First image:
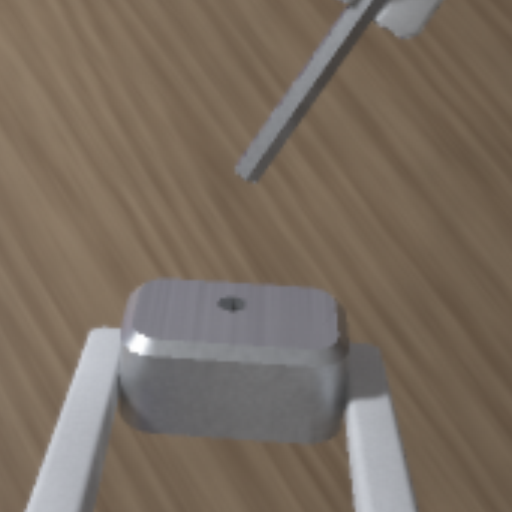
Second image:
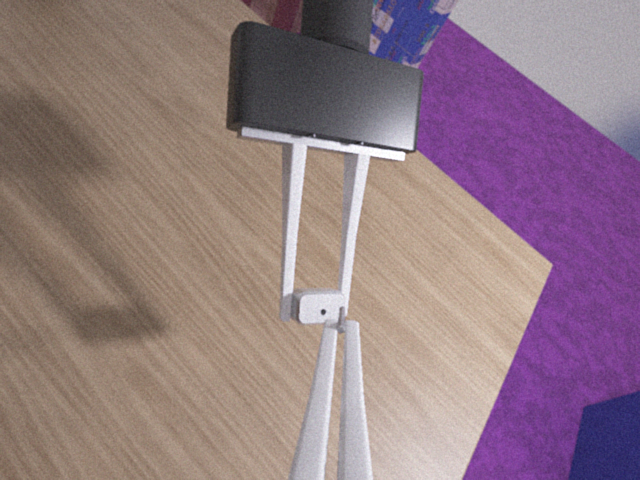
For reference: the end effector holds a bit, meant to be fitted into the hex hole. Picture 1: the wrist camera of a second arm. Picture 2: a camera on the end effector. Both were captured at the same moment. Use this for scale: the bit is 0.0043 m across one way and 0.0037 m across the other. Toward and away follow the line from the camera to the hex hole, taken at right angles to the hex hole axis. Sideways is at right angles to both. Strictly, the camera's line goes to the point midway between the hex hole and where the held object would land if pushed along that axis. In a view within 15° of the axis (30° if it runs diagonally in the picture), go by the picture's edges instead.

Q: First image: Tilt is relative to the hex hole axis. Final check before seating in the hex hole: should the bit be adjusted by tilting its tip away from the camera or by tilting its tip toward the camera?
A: It should be adjusted by tilting its tip 3° away from the camera.
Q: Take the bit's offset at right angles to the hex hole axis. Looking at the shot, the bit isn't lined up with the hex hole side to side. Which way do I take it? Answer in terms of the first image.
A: Left
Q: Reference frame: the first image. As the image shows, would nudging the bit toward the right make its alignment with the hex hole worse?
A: Yes
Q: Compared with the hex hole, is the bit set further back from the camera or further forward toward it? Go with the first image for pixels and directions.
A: Further forward
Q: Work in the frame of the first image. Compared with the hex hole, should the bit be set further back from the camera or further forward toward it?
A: Further back
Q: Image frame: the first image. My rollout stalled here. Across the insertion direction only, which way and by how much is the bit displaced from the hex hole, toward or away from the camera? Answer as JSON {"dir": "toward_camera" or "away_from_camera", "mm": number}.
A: {"dir": "toward_camera", "mm": 7.4}
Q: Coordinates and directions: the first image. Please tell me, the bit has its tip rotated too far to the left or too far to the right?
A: Too far to the left.
